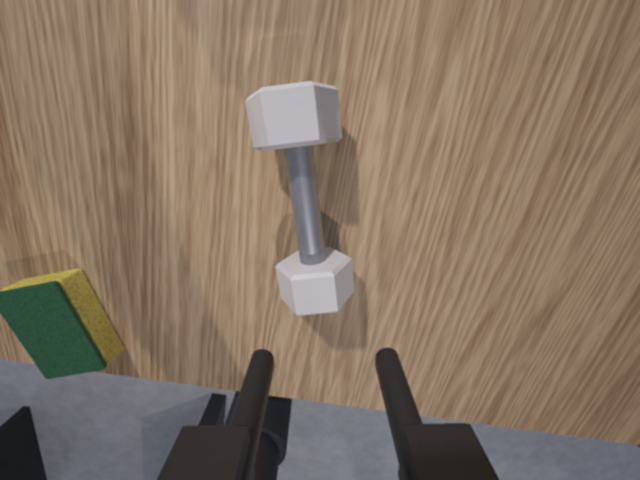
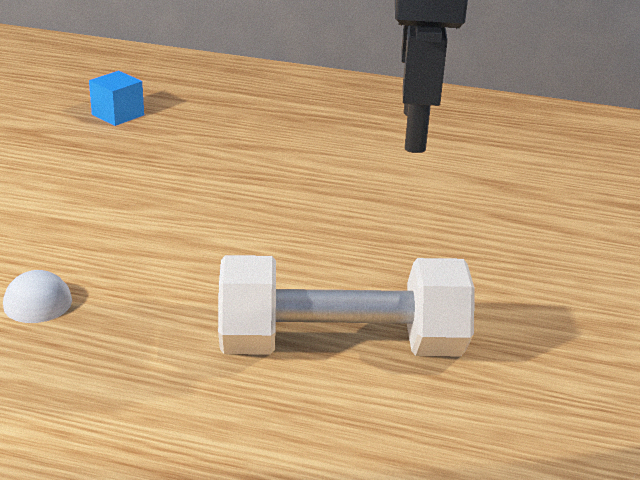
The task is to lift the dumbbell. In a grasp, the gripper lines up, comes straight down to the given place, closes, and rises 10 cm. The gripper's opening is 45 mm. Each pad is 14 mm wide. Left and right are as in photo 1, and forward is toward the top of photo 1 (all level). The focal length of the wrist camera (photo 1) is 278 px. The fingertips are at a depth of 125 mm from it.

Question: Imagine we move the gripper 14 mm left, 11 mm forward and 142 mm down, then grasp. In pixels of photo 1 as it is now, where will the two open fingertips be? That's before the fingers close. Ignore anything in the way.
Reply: (283, 236) and (332, 235)

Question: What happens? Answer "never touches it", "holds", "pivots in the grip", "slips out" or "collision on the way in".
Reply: pivots in the grip

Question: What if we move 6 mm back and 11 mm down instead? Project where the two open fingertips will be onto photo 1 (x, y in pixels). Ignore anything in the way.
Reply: (278, 352) and (369, 351)

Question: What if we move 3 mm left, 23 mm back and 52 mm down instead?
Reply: (284, 329) and (353, 328)
